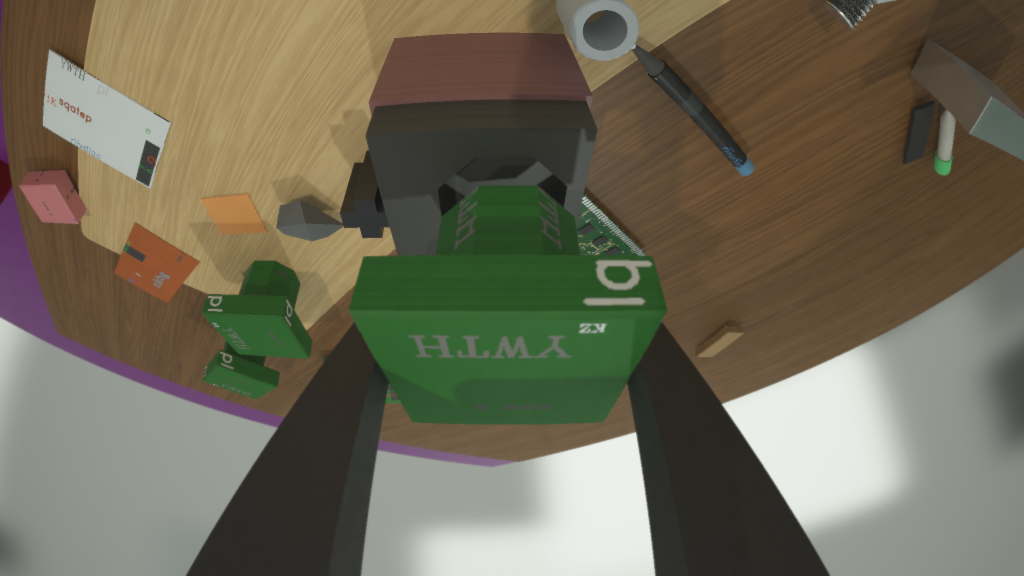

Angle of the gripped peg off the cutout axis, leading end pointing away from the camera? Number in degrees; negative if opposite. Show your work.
If it were straight, the gripped peg would be seen about 49° from end-on
It's seen about 45° from end-on
Its rear end leans 49 - 45 = 4° closer to the camera, so its leading end points farther from the camera
=> 4

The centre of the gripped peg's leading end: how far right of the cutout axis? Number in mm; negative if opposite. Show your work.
Leading end at [508, 235], cutout at [502, 206]
Gap along the axis ≈ 11.0 mm
Pushed straight in, it lands at [505, 208]
Its miss has a component of 3.1 px right
Scale that way ≈ 3.38 px/mm
Offset = 3.1 / 3.38 = 0.9 mm
=> 0.9
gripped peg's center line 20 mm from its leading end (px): [508, 292]
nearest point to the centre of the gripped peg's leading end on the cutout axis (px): [504, 233]
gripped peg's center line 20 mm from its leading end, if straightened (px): [512, 296]
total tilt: 5°
